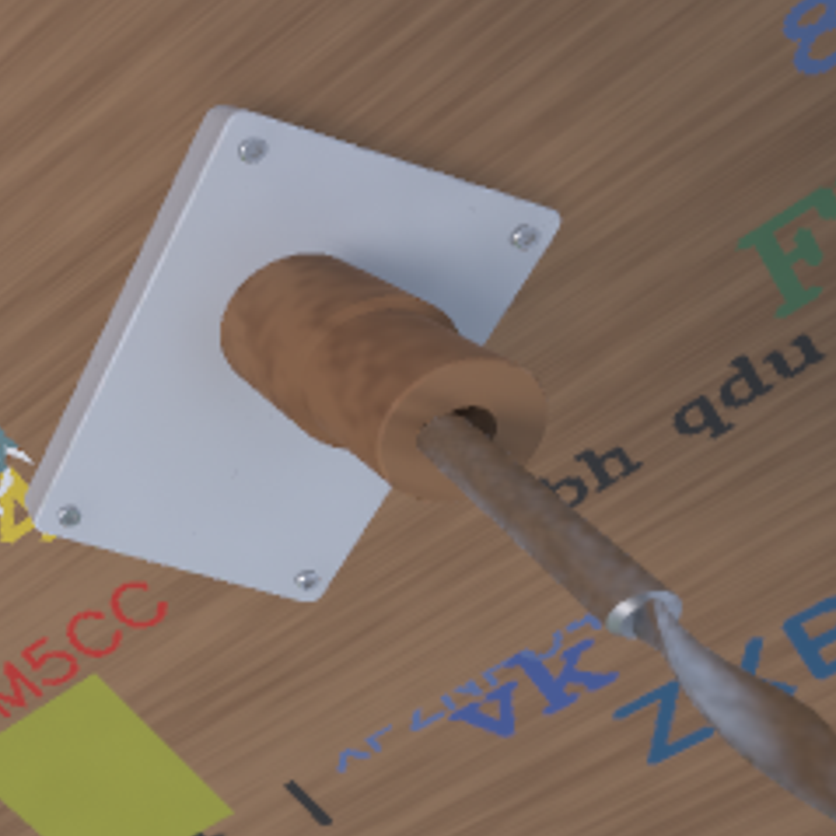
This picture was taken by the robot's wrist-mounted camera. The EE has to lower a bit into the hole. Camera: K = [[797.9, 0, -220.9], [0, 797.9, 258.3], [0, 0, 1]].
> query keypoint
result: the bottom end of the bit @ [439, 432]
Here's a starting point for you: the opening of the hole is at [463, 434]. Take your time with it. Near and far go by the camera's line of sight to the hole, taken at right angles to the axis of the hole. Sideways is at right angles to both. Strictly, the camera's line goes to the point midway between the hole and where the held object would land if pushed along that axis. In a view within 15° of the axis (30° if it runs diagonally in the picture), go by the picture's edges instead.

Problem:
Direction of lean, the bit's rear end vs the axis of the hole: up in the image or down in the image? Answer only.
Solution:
Down
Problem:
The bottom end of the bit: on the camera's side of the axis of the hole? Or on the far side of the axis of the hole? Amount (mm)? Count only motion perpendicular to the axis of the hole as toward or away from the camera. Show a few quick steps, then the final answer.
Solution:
Leading end at [439, 432], hole at [463, 434]
Gap along the axis ≈ 1.4 mm
Pushed straight in, it lands at [431, 426]
Its miss has a component of 28.5 px towards the camera
Scale that way ≈ 6.55 px/mm
Offset = 28.5 / 6.55 = 4.4 mm
Answer: 4.4 mm to the camera's side
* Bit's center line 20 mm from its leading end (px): [576, 554]
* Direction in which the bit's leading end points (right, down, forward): [0.02, -0.45, 0.89]
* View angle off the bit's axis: 52°
